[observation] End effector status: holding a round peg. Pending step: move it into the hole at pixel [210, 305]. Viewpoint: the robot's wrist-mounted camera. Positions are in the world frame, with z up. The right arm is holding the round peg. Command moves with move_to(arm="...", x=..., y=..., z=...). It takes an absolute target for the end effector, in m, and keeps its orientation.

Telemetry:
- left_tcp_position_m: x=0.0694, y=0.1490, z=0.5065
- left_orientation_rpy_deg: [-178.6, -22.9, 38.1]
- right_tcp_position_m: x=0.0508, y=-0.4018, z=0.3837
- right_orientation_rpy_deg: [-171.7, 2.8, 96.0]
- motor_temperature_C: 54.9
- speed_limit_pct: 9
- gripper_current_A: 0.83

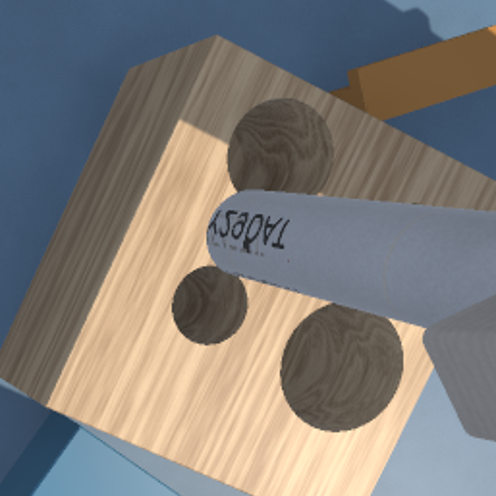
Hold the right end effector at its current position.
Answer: move_to(arm="right", x=0.0508, y=-0.4018, z=0.3837)

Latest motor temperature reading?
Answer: 54.9 C
